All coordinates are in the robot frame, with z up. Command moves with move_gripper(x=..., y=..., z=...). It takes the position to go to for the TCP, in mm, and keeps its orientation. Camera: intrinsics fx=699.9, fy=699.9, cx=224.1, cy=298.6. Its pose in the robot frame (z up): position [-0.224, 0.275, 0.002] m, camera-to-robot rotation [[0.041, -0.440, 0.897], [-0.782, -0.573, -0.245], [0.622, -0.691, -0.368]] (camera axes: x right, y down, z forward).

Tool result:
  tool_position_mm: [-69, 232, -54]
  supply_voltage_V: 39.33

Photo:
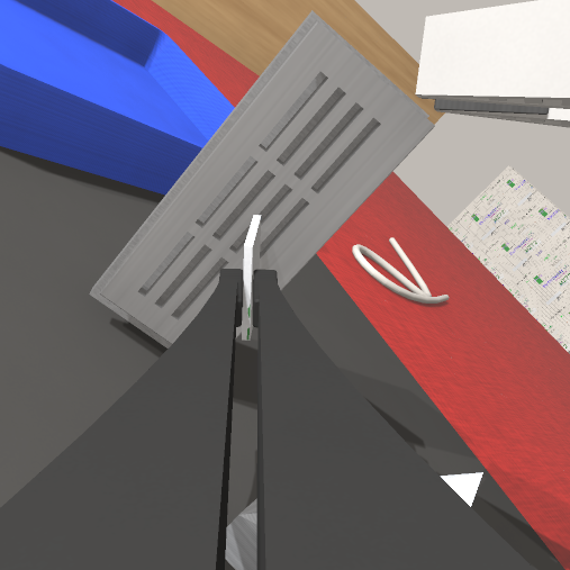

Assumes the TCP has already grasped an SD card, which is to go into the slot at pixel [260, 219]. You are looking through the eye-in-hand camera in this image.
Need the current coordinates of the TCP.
[-69, 232, -54]
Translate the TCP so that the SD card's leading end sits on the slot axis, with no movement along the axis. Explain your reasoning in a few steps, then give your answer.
Now at [-69, 232, -54]
Move by [0, 5, 8]
x: -69 + 0 = -69
y: 232 + 5 = 237
z: -54 + 8 = -46
Answer: move_gripper(x=-69, y=237, z=-46)
